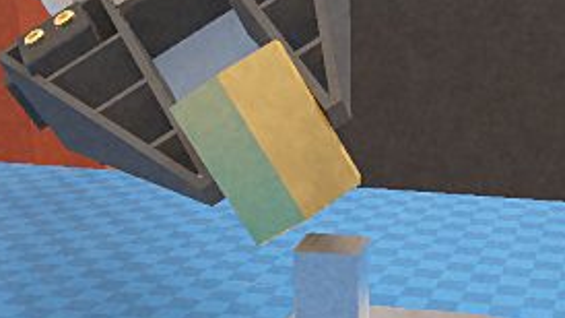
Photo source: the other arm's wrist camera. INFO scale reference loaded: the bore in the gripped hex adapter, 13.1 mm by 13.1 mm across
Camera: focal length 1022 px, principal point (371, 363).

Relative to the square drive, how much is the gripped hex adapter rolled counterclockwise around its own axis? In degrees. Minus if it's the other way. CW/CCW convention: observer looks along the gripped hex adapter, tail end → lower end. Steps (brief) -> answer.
Across its lower end, its midline runs from (261, 241) to (360, 179)
Matched to the square drive, that would run from (263, 238) to (359, 182)
So it's rolled about 14° counterclockwise
Answer: 14
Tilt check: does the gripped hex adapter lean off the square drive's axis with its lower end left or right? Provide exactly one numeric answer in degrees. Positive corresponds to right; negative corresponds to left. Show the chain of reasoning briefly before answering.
Lower end at (310, 210)
20 mm back along its center line: (253, 118)
If it were straight, that would be at (309, 103)
The difference has a component of 57.3 px left
At about 5.46 px/mm, that's 57.3 / 5.46 = 10.5 mm
Its tail end leans asin(10.5 / 20) = 32° that way, so its lower end points right
Answer: 32
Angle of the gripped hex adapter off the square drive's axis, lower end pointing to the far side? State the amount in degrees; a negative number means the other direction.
-9
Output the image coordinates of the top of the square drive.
(332, 243)
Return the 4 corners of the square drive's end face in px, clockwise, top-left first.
(308, 232), (371, 236), (358, 255), (292, 250)
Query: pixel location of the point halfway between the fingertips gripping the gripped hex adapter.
(276, 153)
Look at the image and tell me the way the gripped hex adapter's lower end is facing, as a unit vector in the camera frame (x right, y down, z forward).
[0.52, 0.82, 0.25]
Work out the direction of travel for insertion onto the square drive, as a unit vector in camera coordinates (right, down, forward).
[-0.01, 0.92, 0.40]
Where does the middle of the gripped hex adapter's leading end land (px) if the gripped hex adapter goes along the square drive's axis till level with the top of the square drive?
(310, 244)
